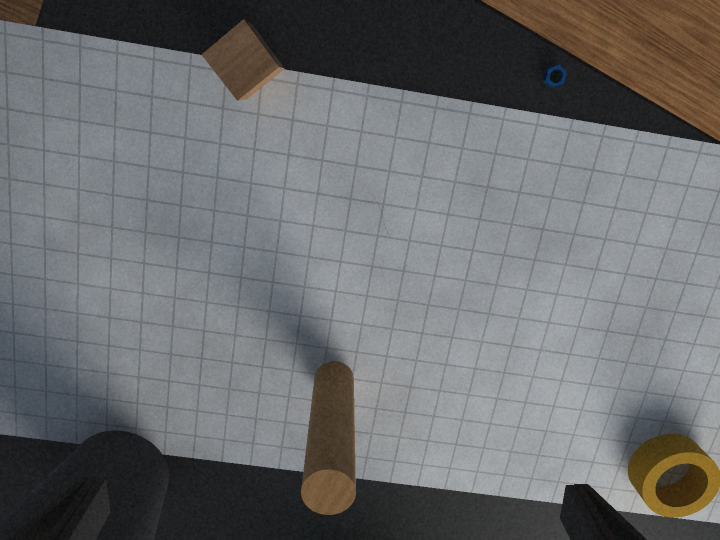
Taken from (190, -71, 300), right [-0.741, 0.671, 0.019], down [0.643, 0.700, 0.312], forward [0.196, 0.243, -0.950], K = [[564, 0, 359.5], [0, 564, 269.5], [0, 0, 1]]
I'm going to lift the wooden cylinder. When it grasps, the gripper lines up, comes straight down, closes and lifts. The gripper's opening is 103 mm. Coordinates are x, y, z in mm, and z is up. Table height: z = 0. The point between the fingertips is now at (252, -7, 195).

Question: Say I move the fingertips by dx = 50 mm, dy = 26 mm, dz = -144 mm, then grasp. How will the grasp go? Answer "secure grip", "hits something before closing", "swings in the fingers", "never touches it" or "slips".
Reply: never touches it
